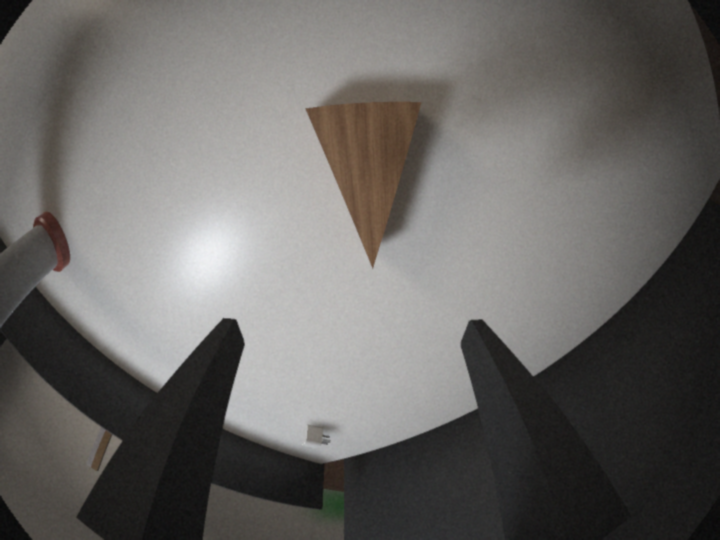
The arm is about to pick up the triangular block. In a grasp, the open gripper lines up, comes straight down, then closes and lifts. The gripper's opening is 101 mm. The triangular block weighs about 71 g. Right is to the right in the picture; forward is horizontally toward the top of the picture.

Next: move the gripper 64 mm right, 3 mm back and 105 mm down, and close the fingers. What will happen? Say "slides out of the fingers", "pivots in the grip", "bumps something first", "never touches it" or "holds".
bumps something first

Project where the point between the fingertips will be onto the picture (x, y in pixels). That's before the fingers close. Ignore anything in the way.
(435, 234)

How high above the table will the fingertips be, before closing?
10 mm
